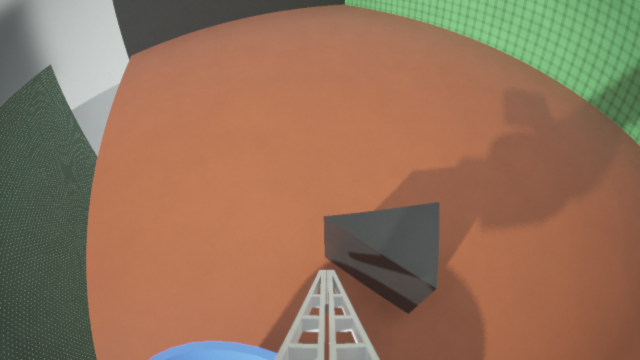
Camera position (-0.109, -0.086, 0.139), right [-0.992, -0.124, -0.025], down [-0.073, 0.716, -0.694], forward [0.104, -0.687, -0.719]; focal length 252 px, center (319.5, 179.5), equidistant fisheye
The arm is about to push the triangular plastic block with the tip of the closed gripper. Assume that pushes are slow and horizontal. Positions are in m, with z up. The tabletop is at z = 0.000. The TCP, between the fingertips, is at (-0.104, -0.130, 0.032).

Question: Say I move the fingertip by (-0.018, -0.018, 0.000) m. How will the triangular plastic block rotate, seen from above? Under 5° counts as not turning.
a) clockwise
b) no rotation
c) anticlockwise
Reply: a
